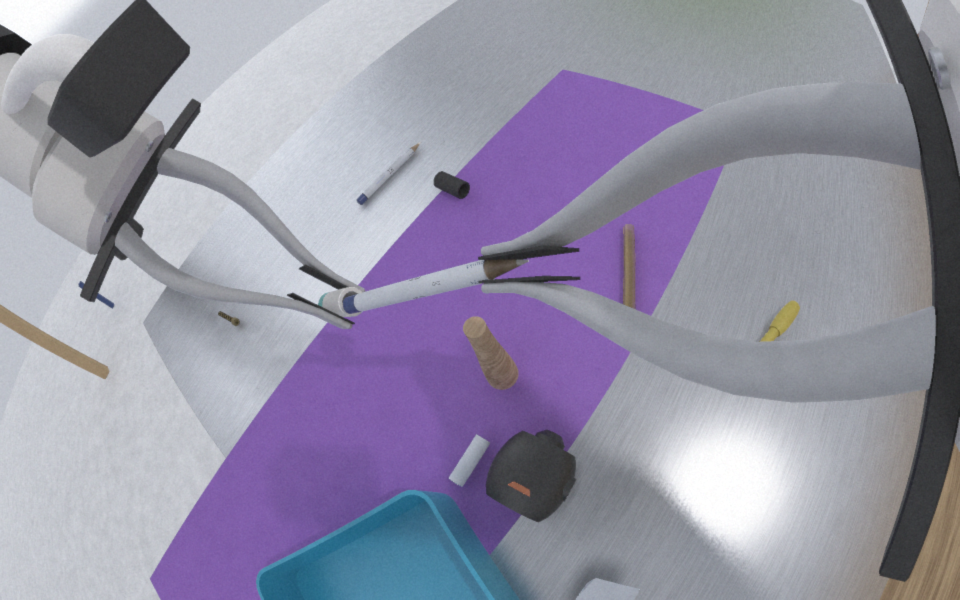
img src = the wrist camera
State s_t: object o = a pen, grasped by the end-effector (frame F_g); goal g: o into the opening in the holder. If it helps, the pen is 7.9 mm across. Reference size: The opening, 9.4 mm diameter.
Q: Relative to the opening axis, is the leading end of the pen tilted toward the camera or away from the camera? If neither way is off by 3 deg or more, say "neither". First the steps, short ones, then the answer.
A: Leading end at (348, 305)
50 mm back along its center line: (432, 284)
If it were straight, that would be at (396, 300)
The difference has a component of 41.4 px away from the camera
At about 2.47 px/mm, that's 41.4 / 2.47 = 16.8 mm
Its tail end leans asin(16.8 / 50) = 20° that way, so its leading end points toward the camera
Answer: toward
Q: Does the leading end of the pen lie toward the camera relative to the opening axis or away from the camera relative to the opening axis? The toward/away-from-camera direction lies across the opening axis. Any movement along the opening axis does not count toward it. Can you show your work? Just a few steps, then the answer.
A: Leading end at (348, 305), opening at (352, 301)
Gap along the axis ≈ 2.9 mm
Pushed straight in, it lands at (346, 305)
Its miss has a component of 6.7 px toward the camera
Scale that way ≈ 2.04 px/mm
Offset = 6.7 / 2.04 = 3.3 mm
Answer: toward
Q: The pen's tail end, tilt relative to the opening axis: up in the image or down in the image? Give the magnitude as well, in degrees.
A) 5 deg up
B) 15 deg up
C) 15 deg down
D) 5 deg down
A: A
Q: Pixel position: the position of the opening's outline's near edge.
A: (342, 302)
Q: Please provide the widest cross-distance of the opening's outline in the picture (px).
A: 21 px
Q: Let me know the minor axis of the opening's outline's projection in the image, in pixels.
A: 19 px
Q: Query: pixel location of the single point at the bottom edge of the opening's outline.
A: (353, 311)
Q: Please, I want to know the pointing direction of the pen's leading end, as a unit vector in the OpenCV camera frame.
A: [-0.83, 0.17, 0.54]
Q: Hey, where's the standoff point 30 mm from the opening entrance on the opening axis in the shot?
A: (378, 298)
